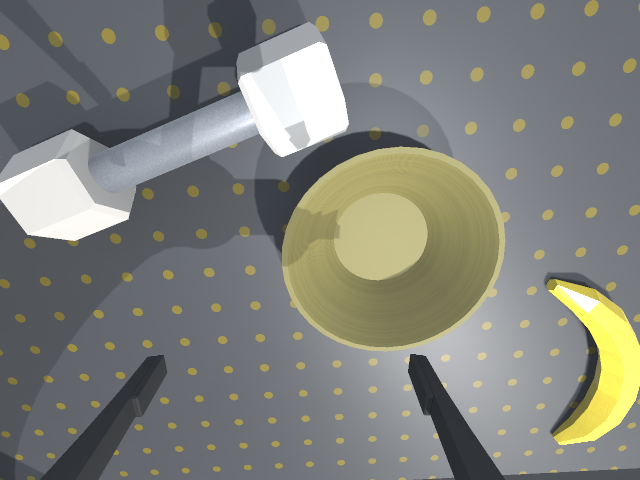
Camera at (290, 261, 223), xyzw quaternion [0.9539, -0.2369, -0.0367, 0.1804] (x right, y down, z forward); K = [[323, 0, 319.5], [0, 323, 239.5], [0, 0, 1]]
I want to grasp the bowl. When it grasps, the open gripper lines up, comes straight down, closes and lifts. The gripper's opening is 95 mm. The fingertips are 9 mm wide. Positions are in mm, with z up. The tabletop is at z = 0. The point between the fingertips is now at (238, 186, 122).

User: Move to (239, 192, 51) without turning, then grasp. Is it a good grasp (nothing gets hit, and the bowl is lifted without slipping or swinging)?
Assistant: No

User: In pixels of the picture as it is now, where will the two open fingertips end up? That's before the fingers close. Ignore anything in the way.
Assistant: (211, 269) and (373, 269)

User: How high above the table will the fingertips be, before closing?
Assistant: 51 mm
